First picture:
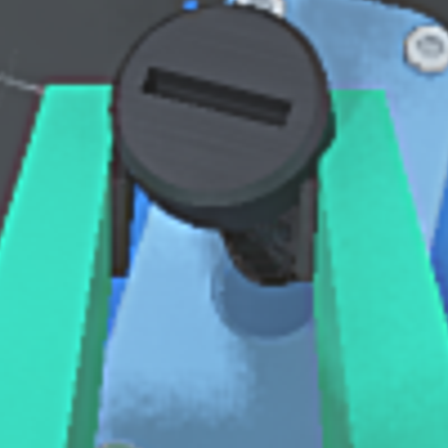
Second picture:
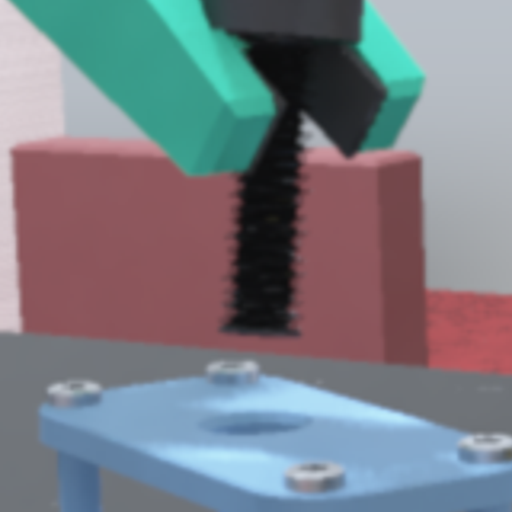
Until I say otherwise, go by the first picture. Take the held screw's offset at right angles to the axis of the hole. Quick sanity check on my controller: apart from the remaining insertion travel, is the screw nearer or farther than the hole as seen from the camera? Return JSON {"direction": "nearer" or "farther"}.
{"direction": "farther"}
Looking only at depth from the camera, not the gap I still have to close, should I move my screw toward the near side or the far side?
Toward the near side.
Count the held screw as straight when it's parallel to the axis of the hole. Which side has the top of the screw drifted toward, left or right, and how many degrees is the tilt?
Left, 9°
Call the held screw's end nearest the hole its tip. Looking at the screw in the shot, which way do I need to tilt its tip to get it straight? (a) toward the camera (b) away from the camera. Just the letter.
a
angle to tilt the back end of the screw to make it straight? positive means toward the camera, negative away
-2°
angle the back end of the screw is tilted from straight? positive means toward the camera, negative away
+2°
